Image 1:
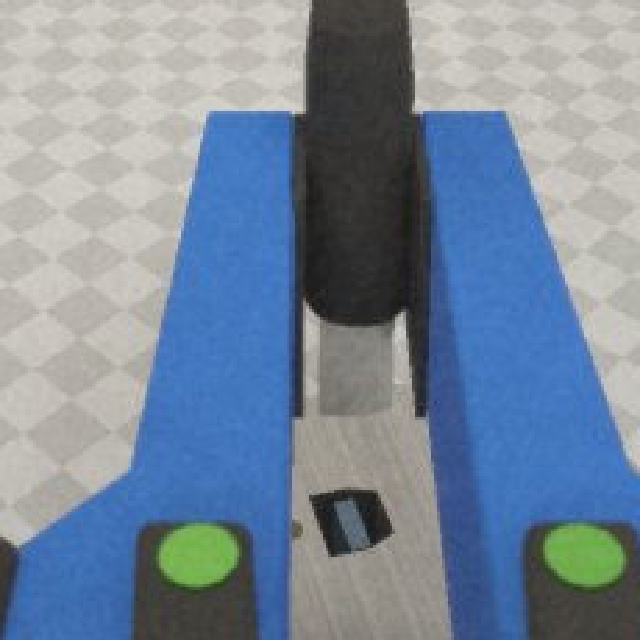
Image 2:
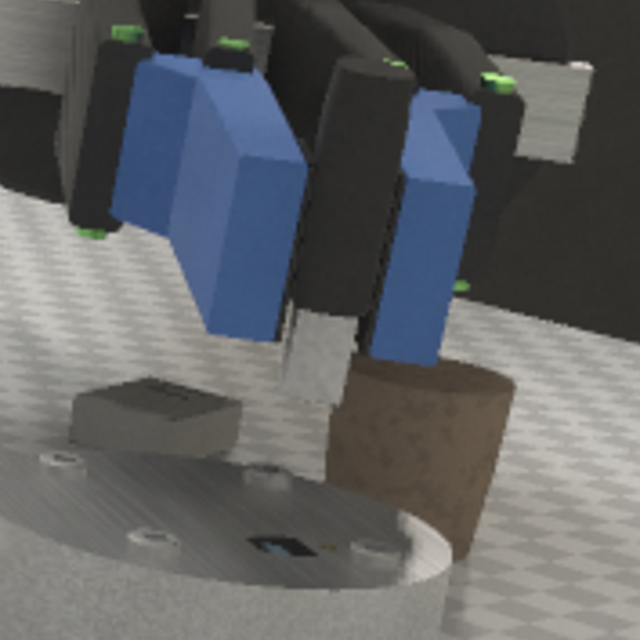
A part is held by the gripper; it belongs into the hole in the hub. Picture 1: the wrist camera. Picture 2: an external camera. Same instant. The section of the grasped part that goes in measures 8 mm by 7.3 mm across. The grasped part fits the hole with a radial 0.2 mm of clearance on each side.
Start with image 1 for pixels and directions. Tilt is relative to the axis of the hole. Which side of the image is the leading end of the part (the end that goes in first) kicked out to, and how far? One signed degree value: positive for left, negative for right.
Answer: -2°
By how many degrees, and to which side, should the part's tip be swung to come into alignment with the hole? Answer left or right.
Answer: 2 degrees, left
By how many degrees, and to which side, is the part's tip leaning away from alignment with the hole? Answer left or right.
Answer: 2 degrees, right
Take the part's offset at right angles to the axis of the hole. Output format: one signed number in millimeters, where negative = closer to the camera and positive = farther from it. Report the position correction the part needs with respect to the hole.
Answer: 2.5
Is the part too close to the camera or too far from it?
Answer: Too close
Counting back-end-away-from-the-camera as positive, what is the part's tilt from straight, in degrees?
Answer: 4 degrees
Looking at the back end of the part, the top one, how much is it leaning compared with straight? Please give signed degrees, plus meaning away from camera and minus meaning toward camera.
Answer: +4°
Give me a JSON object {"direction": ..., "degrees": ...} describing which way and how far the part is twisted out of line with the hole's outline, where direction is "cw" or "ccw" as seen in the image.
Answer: {"direction": "cw", "degrees": 16}
